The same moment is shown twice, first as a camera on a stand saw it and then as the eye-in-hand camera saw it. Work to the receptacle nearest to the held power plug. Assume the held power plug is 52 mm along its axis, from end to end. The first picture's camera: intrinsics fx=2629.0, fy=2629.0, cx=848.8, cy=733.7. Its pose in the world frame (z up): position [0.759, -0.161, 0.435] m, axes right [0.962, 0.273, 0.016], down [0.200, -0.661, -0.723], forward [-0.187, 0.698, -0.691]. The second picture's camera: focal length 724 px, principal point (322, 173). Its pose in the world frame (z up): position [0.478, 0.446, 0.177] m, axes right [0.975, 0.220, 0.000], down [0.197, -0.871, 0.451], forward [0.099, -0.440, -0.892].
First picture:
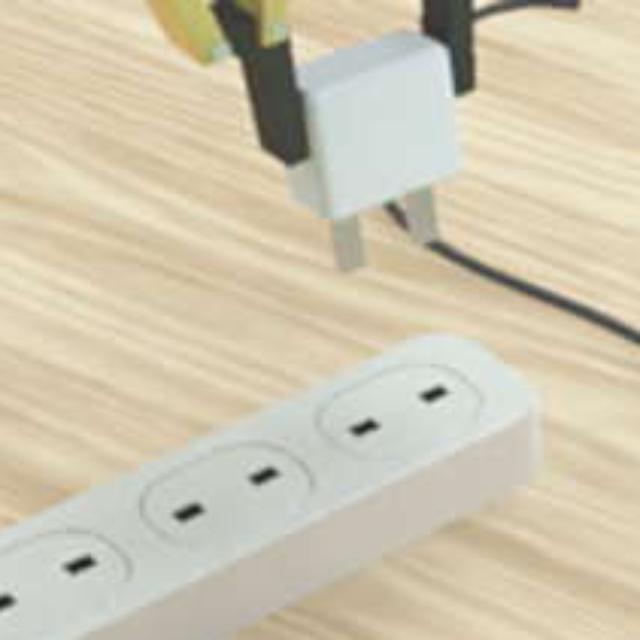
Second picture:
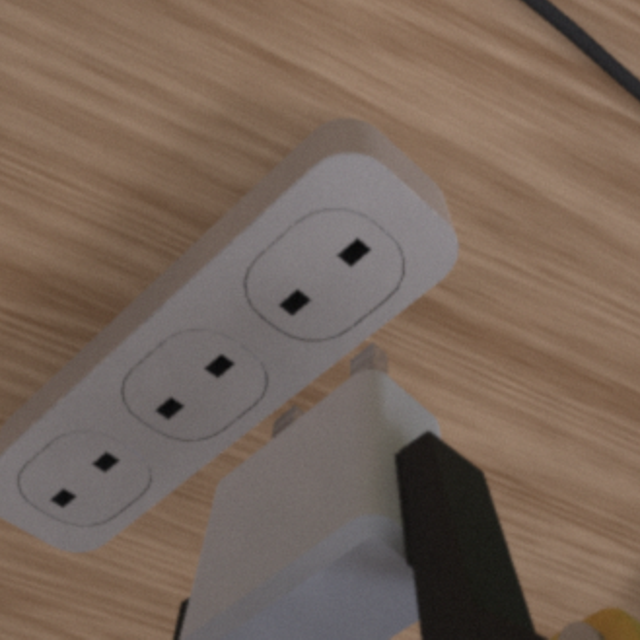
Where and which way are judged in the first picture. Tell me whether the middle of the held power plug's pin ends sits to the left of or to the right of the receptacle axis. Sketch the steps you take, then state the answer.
Leading end at (388, 254), receptacle at (399, 410)
Gap along the axis ≈ 44.7 mm
Pushed straight in, it lands at (406, 400)
Its miss has a component of 8.5 px to the right
Scale that way ≈ 3.88 px/mm
Offset = 8.5 / 3.88 = 2.2 mm
Answer: right
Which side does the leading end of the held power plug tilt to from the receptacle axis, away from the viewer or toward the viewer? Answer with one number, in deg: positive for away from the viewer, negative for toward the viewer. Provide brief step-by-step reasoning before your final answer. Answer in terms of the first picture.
If it were straight, the held power plug would be seen about 57° from end-on
It's seen about 63° from end-on
Its back end leans 63 - 57 = 6° away from the viewer, so its leading end points toward the viewer
Answer: -6
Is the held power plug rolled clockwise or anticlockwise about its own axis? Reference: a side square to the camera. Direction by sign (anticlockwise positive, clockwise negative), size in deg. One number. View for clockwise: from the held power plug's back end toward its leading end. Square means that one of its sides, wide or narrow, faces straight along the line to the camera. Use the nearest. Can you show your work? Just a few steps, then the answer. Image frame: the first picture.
Across its leading end, its midline runs from (341, 274) to (435, 235)
Square to the camera, that would run from (331, 262) to (445, 247)
So it's rolled about 30° anticlockwise
Answer: 30
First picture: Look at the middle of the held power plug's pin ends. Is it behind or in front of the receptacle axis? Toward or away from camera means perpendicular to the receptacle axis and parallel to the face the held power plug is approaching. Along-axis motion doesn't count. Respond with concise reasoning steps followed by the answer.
The first picture: leading end at (388, 254), receptacle at (399, 410)
The second picture: leading end at (329, 387), receptacle at (324, 278)
Let g be the gap along the axis, d the offset away from the first picture's camera, and s the offset to the right in the first picture
s ≈ 2.2 mm
In the first picture it looks 38.6 mm out along the axis: 0.81 g + 0.59 d = 38.6
In the second picture it looks 21.8 mm out along the axis: 0.57 g - 0.79 d - 0.2 s = 21.8
Solving: g = 44.7 mm, d = 4.1 mm
Answer: behind
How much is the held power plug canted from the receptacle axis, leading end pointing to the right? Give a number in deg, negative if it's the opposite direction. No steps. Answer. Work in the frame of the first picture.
2
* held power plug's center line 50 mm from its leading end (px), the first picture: (359, 66)
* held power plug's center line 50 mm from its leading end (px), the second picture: (313, 620)
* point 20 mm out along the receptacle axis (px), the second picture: (324, 327)
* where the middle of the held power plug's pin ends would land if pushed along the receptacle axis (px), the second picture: (328, 262)
